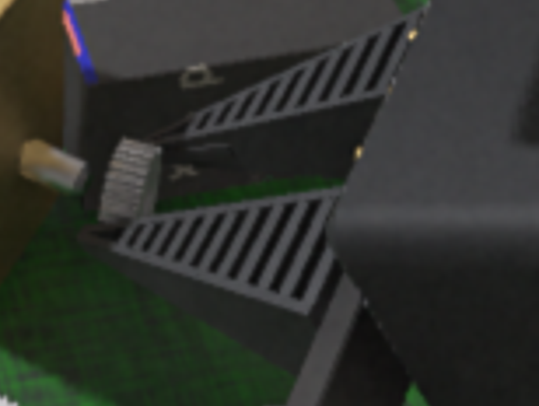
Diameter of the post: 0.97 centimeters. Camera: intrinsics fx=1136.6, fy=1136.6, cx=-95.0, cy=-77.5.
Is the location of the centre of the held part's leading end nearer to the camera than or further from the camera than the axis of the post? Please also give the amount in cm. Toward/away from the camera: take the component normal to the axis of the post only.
Unclear from this view: probably between 1.20 cm nearer and 0.20 cm further. I'd look again from closer, or from another side.

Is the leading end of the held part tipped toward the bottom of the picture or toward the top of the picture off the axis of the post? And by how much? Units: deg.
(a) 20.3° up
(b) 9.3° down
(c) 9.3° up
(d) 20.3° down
b

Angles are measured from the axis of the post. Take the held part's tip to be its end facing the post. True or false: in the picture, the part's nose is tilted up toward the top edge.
False

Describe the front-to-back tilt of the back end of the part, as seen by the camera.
Leaning away from the camera
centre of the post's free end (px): (87, 183)
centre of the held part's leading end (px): (113, 189)
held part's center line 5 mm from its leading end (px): (133, 195)
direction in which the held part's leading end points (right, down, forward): [-0.90, -0.17, 0.39]
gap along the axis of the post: 0.70 cm
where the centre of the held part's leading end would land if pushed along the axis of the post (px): (88, 178)
